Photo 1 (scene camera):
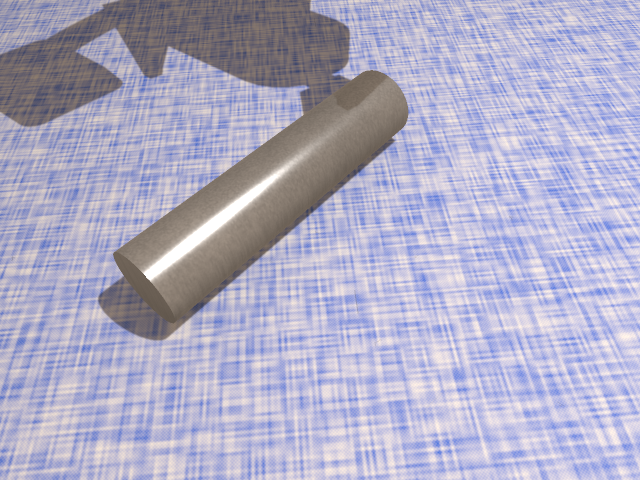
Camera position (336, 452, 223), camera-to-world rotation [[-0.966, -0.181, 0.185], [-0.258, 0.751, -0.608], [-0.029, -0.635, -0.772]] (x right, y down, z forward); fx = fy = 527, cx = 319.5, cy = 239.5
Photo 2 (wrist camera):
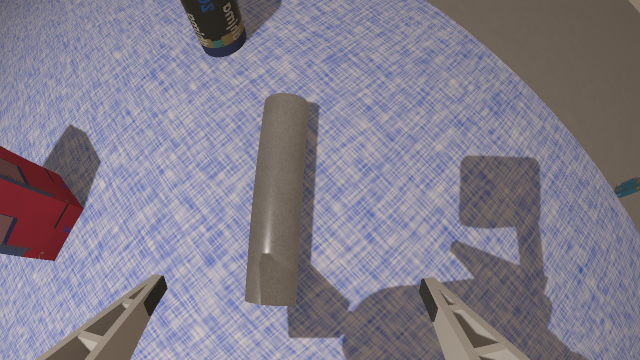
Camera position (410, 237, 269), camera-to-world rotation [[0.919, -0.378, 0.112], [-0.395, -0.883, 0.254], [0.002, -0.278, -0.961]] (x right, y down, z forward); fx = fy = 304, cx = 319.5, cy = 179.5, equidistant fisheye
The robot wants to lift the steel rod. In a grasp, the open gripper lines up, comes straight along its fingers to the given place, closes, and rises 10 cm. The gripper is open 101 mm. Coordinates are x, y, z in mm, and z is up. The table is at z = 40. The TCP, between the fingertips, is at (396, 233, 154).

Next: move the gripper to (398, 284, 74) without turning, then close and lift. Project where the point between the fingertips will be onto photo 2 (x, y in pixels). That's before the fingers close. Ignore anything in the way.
(273, 205)

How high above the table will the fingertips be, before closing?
34 mm

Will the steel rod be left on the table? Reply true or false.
true
